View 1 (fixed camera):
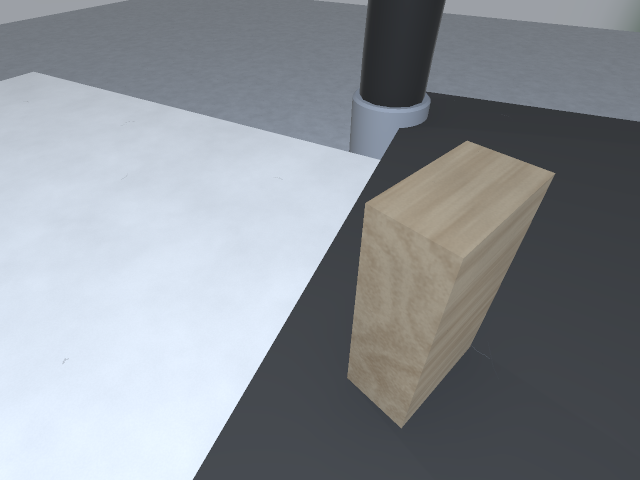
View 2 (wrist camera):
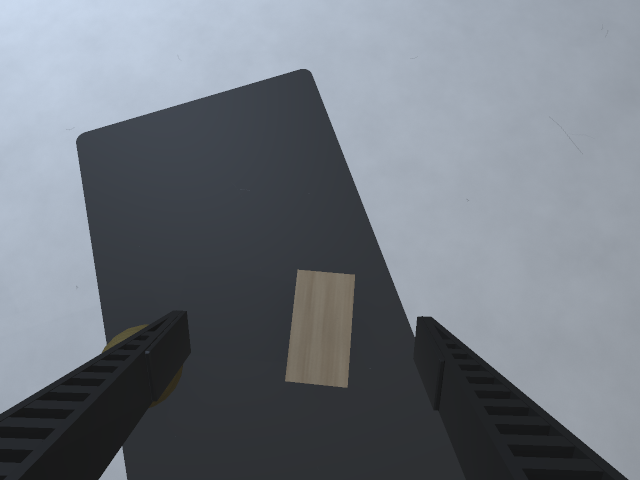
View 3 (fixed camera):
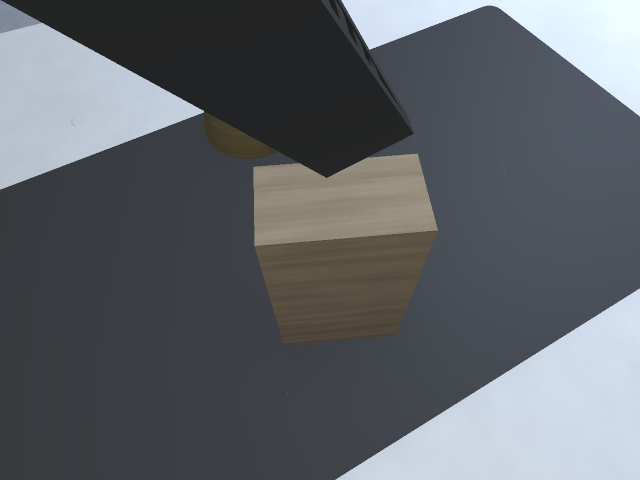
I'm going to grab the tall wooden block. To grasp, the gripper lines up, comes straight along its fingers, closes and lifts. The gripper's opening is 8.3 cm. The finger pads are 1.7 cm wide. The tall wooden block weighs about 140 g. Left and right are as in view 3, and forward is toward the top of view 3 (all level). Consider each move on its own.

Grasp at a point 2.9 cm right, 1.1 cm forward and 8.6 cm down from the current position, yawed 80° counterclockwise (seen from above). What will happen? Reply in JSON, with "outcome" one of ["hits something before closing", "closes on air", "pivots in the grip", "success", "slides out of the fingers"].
{"outcome": "hits something before closing"}

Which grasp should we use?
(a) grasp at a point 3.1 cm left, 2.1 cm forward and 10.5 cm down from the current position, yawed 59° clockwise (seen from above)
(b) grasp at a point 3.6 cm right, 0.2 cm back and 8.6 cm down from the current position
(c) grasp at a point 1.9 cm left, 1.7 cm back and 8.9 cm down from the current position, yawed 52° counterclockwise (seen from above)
(b)

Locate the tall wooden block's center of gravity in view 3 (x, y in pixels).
[338, 267]

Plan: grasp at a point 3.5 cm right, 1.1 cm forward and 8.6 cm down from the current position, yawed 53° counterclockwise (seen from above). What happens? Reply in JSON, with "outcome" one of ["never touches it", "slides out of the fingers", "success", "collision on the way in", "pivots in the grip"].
{"outcome": "slides out of the fingers"}

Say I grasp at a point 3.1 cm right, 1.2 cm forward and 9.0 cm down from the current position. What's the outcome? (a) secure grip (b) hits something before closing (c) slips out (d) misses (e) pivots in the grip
a

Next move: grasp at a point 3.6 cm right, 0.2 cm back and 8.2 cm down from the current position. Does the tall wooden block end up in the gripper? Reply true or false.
true

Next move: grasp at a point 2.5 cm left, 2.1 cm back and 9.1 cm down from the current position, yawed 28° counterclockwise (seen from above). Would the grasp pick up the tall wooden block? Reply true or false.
false

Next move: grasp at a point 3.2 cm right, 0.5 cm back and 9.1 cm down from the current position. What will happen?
It's held firmly, and lifts cleanly.

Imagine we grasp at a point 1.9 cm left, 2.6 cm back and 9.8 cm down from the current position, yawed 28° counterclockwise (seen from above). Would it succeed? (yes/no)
no

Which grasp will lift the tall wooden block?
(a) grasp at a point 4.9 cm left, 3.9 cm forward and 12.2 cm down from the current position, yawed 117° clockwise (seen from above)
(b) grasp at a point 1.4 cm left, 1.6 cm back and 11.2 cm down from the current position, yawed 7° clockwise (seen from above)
(b)
